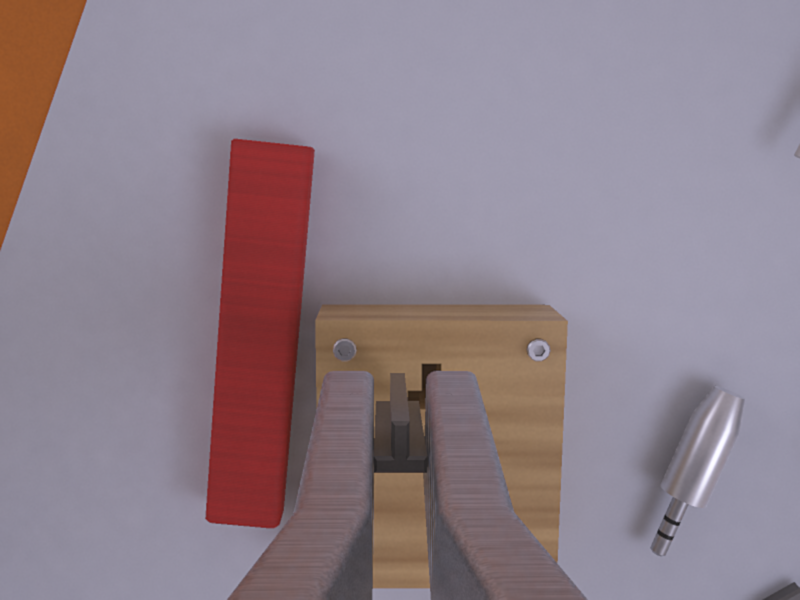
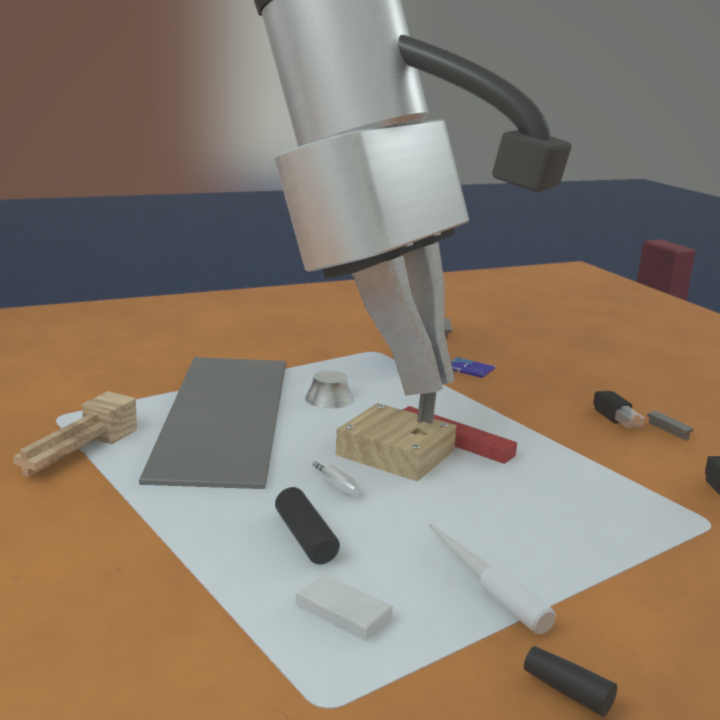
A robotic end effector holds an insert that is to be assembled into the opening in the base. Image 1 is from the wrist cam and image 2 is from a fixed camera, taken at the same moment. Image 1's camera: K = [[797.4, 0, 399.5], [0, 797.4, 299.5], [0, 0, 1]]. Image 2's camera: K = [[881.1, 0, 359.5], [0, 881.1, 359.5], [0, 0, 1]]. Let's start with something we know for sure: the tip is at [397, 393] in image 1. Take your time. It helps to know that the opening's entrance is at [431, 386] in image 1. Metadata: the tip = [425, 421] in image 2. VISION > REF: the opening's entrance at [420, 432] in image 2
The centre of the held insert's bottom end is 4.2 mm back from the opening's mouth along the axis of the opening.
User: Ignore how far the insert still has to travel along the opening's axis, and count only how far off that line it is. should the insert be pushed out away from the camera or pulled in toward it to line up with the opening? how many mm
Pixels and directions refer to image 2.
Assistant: pulled in toward the camera, 6.0 mm
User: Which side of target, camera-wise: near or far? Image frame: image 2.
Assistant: Far.
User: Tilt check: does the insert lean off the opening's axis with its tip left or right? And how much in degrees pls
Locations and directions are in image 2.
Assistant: left, 2°
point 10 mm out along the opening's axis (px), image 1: [434, 402]
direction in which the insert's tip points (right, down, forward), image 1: [-0.02, -0.14, 0.99]
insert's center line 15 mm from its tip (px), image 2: [428, 398]
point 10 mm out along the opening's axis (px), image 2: [421, 416]
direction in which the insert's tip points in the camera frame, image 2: [-0.08, 0.93, 0.37]
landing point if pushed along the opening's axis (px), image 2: [425, 428]
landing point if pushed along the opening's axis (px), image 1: [396, 387]
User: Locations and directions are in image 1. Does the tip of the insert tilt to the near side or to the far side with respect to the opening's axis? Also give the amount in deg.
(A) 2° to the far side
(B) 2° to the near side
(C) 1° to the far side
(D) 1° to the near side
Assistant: A
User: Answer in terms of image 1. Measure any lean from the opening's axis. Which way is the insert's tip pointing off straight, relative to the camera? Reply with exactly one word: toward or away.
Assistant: away
